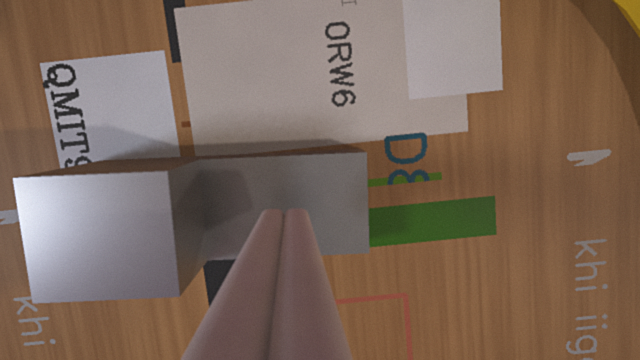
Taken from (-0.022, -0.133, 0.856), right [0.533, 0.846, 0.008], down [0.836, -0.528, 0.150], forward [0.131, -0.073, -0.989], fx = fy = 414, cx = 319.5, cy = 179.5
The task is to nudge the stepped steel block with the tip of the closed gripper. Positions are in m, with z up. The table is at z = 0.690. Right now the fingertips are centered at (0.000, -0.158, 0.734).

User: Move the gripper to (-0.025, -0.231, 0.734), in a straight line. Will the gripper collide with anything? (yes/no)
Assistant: yes

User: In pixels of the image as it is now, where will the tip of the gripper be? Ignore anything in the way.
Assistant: (41, 281)
